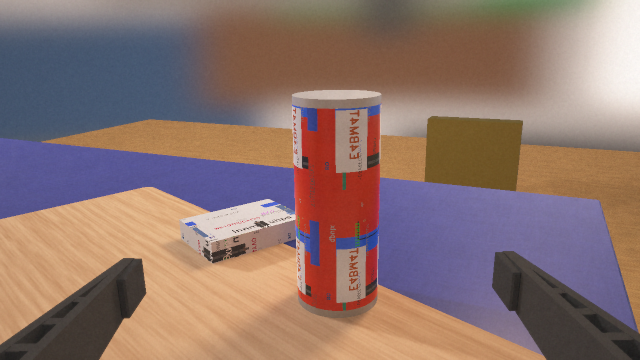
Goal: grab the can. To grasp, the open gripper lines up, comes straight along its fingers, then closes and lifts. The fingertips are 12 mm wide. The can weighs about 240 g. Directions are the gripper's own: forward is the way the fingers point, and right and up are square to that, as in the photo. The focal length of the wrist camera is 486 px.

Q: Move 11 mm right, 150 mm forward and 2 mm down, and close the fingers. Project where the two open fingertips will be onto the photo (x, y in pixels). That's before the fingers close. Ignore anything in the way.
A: [247, 161] and [422, 158]

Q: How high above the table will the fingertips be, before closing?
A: 96 mm

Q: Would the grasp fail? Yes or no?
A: No
